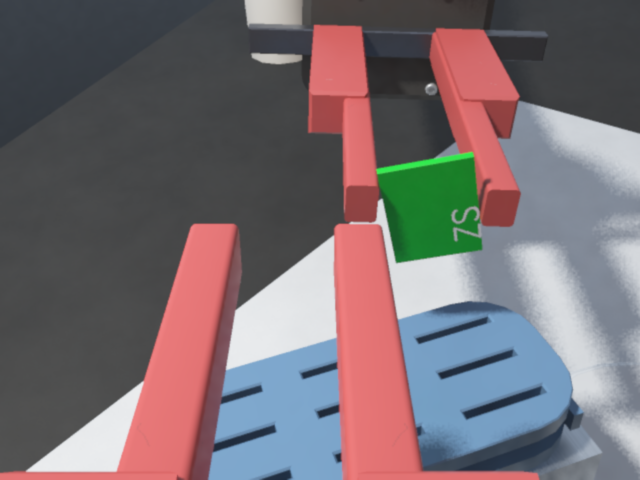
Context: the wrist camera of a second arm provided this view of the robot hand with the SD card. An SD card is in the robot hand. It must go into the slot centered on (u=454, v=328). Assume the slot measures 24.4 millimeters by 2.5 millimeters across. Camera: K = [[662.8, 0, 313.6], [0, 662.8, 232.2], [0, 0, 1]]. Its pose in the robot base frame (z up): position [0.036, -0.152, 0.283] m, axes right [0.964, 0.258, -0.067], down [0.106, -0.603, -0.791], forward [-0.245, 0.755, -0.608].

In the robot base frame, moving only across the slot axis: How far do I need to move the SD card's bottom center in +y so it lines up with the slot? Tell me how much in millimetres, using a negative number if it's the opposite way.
0.6
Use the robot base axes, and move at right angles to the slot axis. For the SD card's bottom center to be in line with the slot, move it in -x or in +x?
+x
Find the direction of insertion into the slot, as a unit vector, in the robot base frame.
[0.00, 0.00, -1.00]
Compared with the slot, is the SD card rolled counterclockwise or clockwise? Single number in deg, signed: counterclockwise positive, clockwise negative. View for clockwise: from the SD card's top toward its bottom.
-20
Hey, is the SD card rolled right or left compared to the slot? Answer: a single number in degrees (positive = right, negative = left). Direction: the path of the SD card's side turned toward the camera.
-20
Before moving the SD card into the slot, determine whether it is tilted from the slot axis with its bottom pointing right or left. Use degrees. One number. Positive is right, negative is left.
8
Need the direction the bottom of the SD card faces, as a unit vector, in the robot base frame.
[0.14, 0.10, -0.99]
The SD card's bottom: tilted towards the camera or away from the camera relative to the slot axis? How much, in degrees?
Away, 5°
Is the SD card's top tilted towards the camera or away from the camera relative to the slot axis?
Towards
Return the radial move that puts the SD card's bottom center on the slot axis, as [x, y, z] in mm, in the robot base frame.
[6.0, 0.6, 0.0]
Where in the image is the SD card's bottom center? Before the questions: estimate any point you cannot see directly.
(438, 254)
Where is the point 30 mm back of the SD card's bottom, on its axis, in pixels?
(425, 168)
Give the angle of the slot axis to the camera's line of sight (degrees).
44°
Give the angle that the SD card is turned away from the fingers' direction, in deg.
95°
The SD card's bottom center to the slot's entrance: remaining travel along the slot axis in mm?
28.7 mm
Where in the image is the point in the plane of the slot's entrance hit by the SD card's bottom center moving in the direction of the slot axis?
(434, 327)
